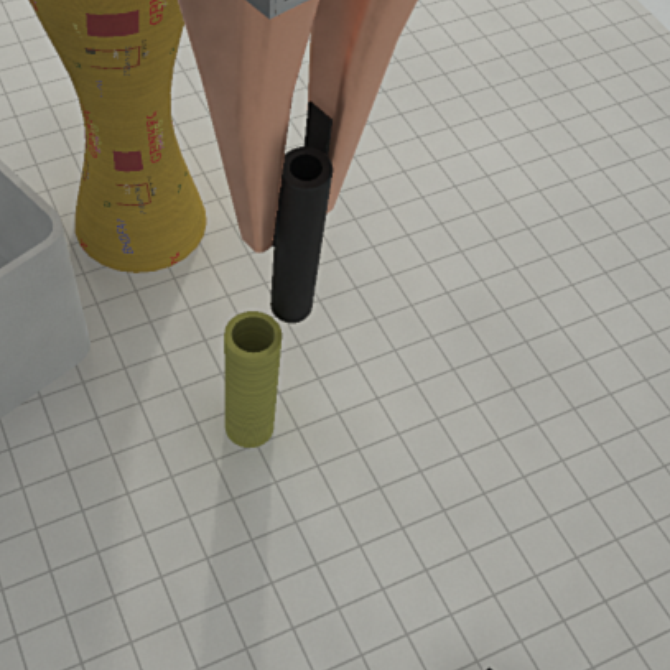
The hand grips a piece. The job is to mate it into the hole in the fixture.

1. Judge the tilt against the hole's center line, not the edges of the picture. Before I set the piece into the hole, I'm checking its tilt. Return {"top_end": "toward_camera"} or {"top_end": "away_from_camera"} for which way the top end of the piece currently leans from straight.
{"top_end": "toward_camera"}
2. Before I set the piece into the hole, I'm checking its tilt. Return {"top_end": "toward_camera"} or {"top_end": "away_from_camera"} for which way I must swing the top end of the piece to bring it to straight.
{"top_end": "away_from_camera"}
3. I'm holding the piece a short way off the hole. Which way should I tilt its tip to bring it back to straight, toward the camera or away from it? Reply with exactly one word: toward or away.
toward
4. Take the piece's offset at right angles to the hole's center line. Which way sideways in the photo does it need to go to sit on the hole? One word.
left
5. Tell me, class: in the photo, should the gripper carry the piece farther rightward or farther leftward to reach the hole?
It should carry it farther leftward.
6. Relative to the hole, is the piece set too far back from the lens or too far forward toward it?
Too far back from the lens, 7 mm.
